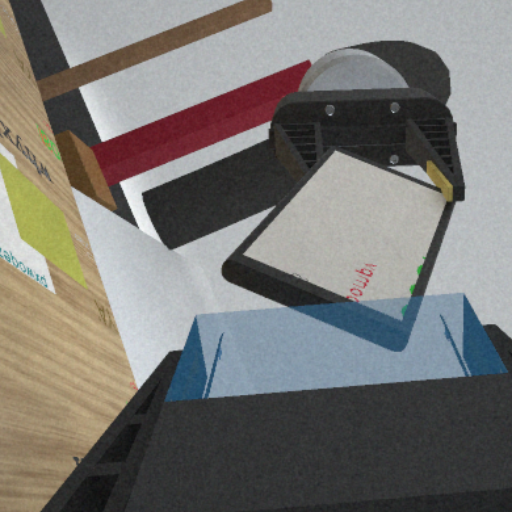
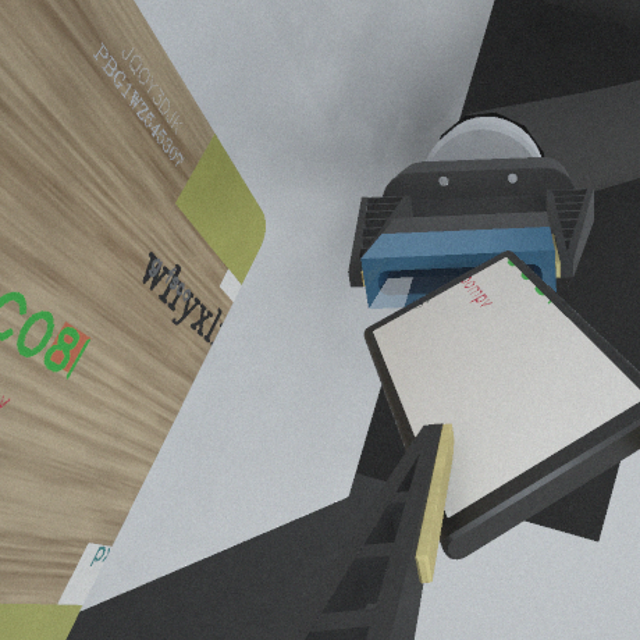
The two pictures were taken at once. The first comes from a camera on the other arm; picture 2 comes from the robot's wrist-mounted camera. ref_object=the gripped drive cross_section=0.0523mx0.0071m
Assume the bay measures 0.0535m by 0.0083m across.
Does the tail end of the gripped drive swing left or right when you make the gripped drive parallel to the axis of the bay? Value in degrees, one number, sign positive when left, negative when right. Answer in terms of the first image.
19.2

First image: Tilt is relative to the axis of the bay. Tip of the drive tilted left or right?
Left
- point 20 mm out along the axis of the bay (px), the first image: [330, 301]

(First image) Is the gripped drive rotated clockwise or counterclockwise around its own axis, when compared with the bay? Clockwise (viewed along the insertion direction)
counterclockwise
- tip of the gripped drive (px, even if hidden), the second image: [441, 297]
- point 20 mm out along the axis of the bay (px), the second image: [455, 298]
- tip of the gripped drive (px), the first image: [312, 307]

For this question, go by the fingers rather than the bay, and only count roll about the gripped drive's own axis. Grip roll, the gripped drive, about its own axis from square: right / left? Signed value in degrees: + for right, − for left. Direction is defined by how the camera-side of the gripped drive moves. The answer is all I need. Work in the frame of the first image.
18.0
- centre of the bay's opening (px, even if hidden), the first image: [332, 335]
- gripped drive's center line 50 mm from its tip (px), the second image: [492, 372]
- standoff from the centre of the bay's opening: 15 mm
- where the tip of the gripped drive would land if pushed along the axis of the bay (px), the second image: [446, 282]
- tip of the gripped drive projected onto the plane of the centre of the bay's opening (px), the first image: [312, 334]

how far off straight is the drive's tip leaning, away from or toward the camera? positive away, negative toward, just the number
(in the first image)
+7.1°
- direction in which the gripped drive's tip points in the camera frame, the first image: [-0.28, 0.53, -0.80]
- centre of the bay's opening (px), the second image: [460, 279]

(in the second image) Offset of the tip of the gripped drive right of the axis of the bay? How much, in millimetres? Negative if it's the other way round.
-4

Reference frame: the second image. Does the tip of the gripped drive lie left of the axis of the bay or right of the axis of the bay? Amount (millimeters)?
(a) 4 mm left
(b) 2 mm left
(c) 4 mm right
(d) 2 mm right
a
